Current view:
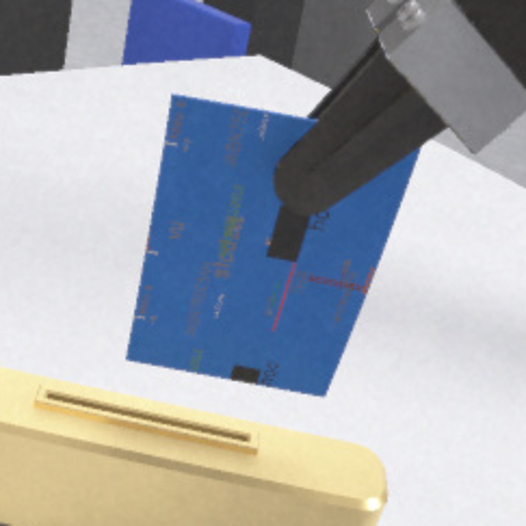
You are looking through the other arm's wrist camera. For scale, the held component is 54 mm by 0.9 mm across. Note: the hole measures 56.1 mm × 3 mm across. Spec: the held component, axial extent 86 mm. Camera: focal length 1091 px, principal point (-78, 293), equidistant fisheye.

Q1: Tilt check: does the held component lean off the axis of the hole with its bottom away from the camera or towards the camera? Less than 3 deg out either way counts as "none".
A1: away
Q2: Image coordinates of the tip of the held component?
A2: (225, 378)
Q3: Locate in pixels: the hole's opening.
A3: (148, 416)
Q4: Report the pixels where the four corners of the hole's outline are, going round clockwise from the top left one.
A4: (48, 391), (248, 434), (248, 441), (46, 397)
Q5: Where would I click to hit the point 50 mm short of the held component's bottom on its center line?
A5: (265, 241)
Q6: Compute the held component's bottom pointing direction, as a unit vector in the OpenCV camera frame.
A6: [0.02, 0.68, 0.73]
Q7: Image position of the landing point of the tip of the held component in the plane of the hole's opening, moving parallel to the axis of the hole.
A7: (211, 429)
